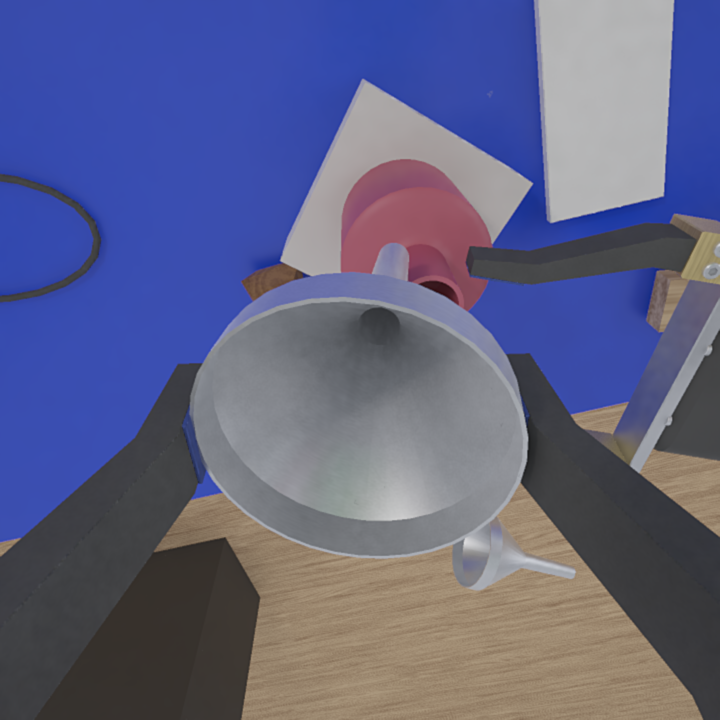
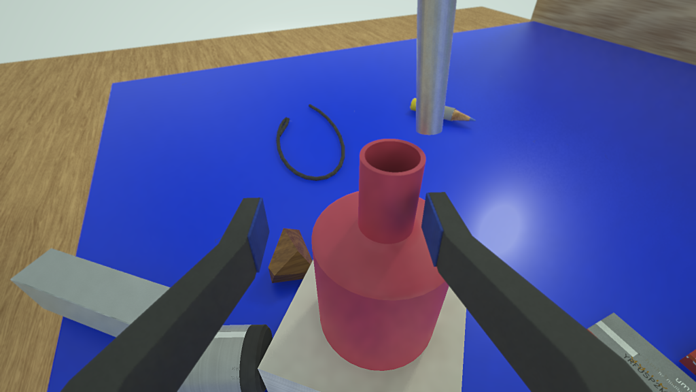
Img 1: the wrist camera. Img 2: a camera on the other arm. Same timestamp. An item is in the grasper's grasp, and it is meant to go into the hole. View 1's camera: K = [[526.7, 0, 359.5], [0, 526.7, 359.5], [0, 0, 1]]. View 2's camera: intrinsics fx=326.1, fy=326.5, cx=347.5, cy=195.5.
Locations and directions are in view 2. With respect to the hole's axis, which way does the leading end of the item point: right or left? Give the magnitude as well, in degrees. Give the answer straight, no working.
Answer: Right, 6°
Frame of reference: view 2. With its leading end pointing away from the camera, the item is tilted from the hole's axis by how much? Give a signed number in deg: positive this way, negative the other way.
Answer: -7
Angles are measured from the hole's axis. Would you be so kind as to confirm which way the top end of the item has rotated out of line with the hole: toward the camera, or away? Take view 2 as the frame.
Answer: Away
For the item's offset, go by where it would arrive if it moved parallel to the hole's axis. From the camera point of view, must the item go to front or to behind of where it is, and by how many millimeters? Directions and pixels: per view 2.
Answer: To front, 21 mm
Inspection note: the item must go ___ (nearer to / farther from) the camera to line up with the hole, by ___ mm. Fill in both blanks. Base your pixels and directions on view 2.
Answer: Nearer to, 21 mm
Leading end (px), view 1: (393, 257)
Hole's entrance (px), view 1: (430, 307)
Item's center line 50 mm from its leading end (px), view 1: (378, 327)
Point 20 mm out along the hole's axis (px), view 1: (438, 331)
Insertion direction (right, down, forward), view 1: [-0.02, -0.50, 0.86]
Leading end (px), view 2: (428, 130)
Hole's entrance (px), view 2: (392, 155)
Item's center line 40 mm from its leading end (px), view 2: (435, 20)
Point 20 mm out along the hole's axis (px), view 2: (397, 105)
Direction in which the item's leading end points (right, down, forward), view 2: [0.07, 0.84, 0.53]
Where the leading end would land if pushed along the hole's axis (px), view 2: (428, 132)
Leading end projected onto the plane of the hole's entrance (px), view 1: (393, 256)
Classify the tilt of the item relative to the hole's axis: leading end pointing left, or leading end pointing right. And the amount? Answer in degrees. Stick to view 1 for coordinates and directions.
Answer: Right, 9°
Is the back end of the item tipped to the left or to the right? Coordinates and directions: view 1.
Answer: left
